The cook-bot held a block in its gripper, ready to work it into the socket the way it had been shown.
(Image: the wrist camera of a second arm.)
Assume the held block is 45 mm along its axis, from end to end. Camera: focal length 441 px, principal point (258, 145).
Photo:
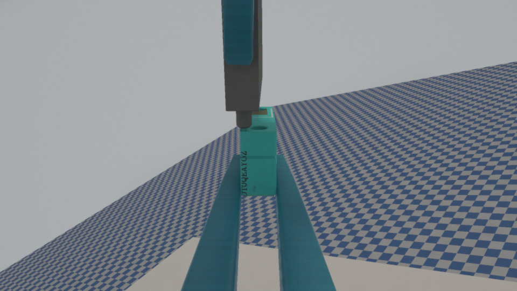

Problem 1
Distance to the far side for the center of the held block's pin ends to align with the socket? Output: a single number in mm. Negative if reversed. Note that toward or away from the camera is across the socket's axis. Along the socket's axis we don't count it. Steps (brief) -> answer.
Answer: Leading end at (247, 110), socket at (258, 117)
Gap along the axis ≈ 2.7 mm
Pushed straight in, it lands at (247, 117)
Its miss has a component of 0.2 px to the far side
Scale that way ≈ 0.49 px/mm
Offset = 0.2 / 0.49 = 0.4 mm
So: -0.4
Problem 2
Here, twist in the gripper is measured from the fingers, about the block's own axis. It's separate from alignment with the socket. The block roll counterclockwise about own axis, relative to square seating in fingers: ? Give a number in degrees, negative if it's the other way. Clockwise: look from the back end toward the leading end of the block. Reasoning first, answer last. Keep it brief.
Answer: Across its leading end, its midline runs from (240, 110) to (253, 110)
Square in the fingers, that would run from (240, 110) to (253, 110)
So it's rolled about 0°
So: 0
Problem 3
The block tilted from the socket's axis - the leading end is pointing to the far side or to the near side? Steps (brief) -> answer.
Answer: If it were straight, the block would be seen about 80° from end-on
It's seen about 72° from end-on
Its back end leans 80 - 72 = 8° to the near side, so its leading end points to the far side
So: far side
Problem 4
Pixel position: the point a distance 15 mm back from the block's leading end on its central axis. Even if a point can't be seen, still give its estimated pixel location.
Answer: (246, 73)
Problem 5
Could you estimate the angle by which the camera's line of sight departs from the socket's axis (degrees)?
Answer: 79°
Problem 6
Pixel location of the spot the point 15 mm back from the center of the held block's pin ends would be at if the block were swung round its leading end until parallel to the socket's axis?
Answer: (246, 72)
